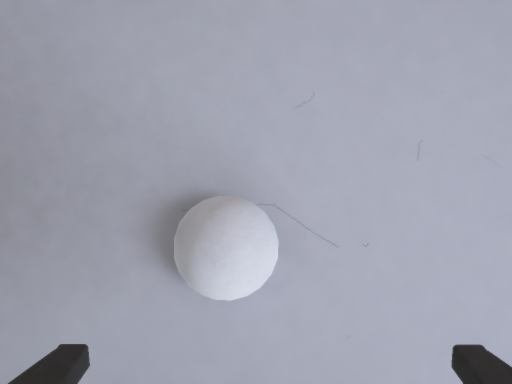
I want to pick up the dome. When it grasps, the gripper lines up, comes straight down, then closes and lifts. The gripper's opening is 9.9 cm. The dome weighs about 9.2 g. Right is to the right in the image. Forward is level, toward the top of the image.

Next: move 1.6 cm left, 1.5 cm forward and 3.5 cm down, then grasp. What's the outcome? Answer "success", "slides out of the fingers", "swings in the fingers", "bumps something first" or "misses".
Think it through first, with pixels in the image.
Open fingertips: [81, 259] and [368, 258]
Their height above the table: 1.3 cm
Way in: clear.
The fingers overlap it by 0.6 cm from their tips.
They meet a corner or a slope.
That's too steep for friction to hold.
Answer: slides out of the fingers

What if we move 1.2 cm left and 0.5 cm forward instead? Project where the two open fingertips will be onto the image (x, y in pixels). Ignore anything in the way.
[45, 338] and [407, 338]
